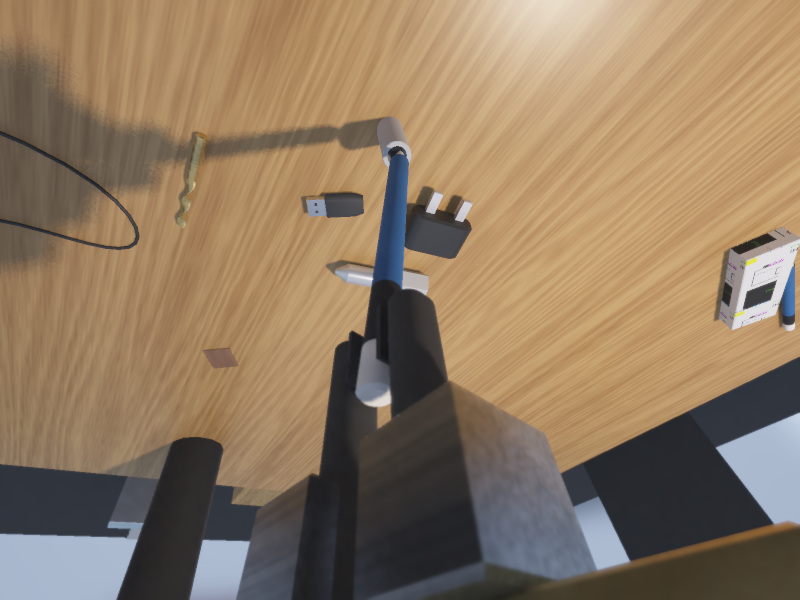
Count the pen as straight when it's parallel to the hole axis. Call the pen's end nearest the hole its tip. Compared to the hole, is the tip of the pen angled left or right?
Right.
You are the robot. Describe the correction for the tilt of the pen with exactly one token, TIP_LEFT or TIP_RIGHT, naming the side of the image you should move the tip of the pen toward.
TIP_LEFT
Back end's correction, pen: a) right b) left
a
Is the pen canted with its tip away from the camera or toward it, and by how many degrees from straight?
Tip away from the camera, 3°
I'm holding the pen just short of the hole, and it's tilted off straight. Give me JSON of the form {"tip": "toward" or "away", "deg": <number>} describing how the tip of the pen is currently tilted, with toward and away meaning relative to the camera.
{"tip": "away", "deg": 3}
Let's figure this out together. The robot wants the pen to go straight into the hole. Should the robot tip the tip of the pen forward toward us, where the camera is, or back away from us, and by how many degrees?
Forward toward us, 3 degrees.
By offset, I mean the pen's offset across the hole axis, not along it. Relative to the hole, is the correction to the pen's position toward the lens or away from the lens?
Away from the lens
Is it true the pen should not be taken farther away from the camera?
No
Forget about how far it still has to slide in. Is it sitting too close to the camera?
Yes
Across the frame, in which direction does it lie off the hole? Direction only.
right
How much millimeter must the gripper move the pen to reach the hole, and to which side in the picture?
2.5 mm to the left
